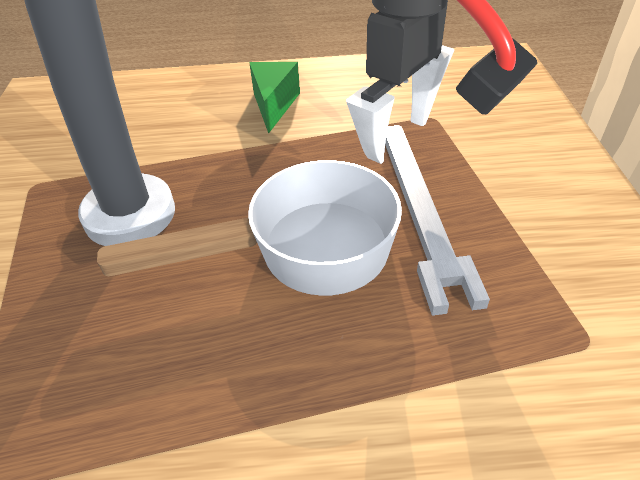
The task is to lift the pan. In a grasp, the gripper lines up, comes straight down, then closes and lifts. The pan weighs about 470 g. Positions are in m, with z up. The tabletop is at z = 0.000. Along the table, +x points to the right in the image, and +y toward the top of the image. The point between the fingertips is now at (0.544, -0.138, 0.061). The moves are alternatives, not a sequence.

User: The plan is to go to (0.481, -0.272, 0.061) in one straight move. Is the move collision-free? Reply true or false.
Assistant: true

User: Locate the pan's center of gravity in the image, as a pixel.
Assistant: (315, 234)

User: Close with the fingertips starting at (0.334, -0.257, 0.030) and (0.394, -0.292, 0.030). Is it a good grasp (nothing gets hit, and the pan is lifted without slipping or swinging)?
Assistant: No

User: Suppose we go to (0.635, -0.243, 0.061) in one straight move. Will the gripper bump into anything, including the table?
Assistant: No

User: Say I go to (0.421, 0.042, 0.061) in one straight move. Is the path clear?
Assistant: Yes
